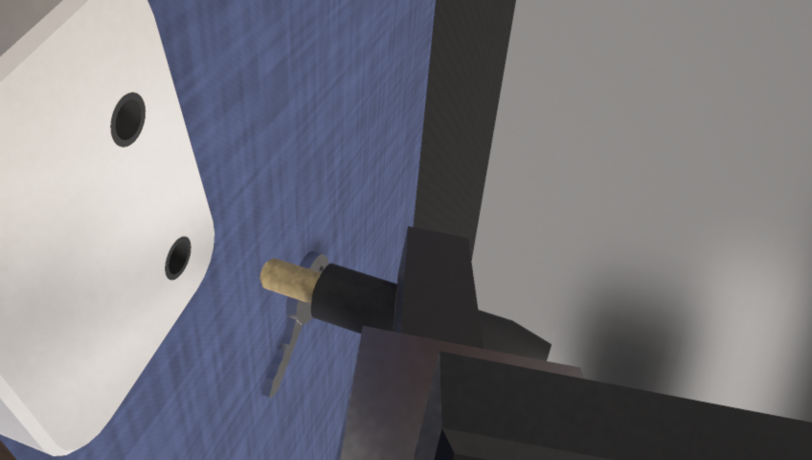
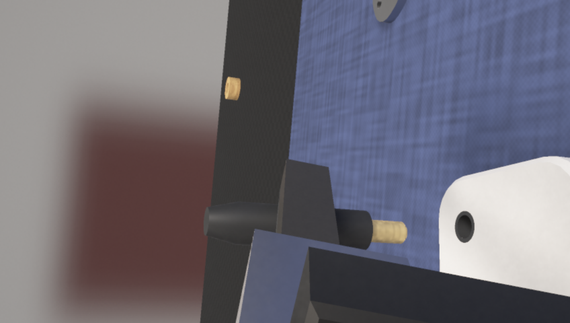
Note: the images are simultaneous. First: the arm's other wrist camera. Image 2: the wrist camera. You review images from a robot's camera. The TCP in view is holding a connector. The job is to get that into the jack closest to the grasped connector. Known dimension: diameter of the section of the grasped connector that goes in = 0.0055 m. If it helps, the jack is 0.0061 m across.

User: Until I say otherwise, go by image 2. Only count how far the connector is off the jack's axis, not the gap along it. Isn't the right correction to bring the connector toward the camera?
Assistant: Yes
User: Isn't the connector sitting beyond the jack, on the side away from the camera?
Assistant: Yes
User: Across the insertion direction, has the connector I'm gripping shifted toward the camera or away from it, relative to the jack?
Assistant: It has shifted away from the camera.
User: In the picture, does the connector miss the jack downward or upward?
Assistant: It misses downward in the picture.
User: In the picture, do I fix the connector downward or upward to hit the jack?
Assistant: Fix it upward in the picture.
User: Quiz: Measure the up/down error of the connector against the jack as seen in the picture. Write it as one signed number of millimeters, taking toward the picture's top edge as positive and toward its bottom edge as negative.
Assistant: -2.5 mm
